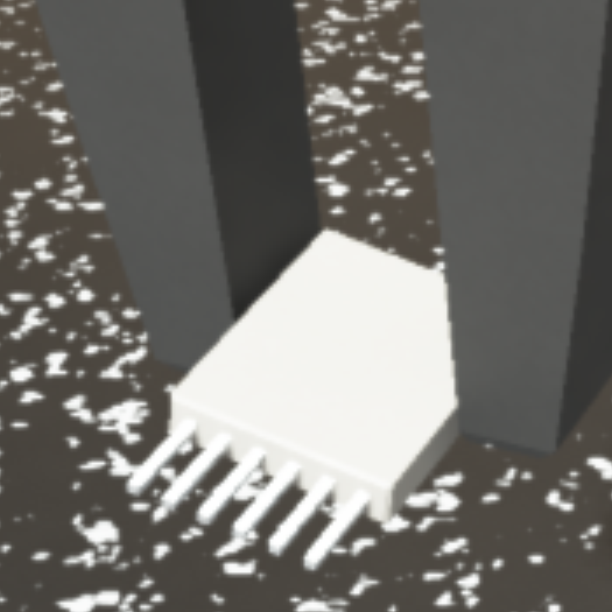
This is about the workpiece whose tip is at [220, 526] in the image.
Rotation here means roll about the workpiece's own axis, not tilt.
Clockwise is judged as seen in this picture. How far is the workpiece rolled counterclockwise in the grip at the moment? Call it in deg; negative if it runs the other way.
-11.2
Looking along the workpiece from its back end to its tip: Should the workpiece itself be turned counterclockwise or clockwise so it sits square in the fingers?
clockwise
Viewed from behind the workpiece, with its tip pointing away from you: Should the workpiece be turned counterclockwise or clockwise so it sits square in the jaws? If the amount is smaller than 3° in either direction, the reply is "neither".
clockwise
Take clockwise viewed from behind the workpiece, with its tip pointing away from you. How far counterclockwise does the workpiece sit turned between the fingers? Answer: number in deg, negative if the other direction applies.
+11.2
